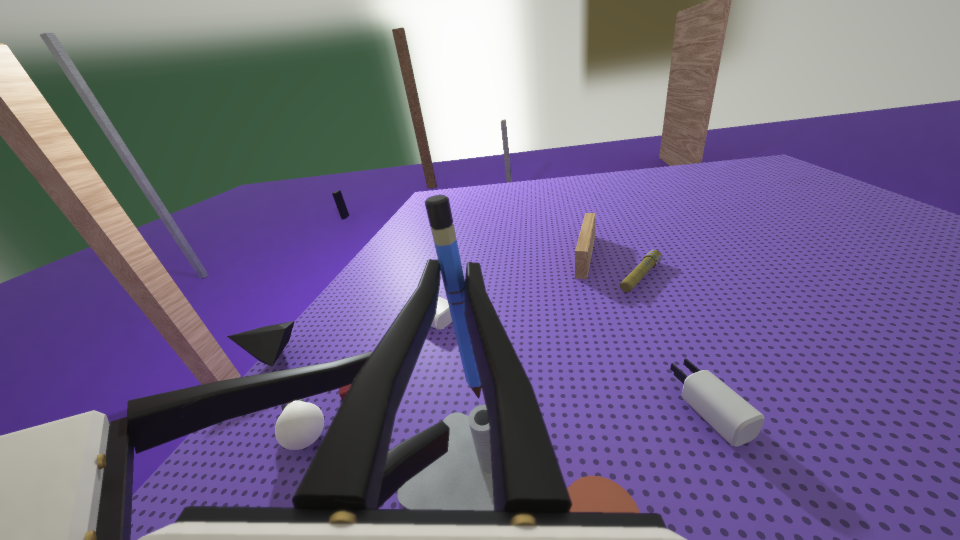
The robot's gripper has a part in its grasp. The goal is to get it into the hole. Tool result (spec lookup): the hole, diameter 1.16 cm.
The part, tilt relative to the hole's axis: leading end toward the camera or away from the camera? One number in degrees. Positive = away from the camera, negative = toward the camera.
0
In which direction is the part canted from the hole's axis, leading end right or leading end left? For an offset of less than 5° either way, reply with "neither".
neither
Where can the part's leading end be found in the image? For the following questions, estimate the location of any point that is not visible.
(478, 397)
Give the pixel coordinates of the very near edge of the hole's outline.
(484, 425)
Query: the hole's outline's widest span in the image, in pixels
18 px
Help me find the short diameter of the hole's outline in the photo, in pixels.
15 px
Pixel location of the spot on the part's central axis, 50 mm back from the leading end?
(465, 336)
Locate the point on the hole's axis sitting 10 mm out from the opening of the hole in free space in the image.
(480, 407)
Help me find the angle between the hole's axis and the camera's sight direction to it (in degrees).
37°
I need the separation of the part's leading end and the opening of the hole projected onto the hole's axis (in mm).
19 mm
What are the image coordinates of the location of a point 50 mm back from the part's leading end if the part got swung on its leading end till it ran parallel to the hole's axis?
(465, 336)
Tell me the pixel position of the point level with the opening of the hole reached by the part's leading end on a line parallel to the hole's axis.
(482, 417)
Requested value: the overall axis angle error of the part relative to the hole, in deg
0°
